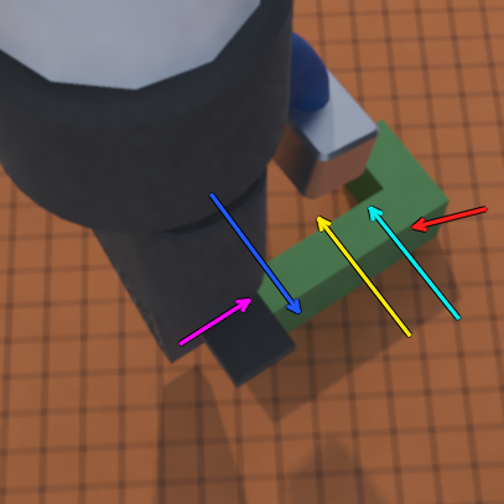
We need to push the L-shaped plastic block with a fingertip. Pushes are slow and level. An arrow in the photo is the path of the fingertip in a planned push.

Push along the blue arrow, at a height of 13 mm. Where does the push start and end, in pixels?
From (211, 195) to (298, 311)

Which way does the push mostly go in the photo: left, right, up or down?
down

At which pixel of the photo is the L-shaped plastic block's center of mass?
(348, 239)

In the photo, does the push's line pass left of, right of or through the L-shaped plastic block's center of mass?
Left of it

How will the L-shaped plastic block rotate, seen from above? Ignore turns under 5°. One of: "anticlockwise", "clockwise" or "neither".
anticlockwise
